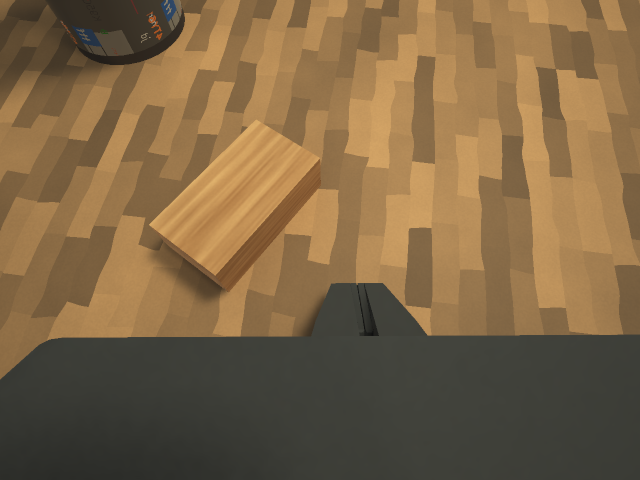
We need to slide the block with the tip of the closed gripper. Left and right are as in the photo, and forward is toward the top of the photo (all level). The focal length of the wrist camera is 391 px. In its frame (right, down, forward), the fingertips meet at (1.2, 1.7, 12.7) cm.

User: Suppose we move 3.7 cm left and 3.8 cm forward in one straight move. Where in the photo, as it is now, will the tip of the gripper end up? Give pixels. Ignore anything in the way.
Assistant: (251, 190)

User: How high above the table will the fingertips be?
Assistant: 0.5 cm

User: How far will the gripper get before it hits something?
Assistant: About 2.8 cm

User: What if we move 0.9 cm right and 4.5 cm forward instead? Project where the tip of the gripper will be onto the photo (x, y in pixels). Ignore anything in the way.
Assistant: (375, 173)

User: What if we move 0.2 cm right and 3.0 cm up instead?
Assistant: (372, 256)

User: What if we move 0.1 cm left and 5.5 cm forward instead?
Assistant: (347, 152)
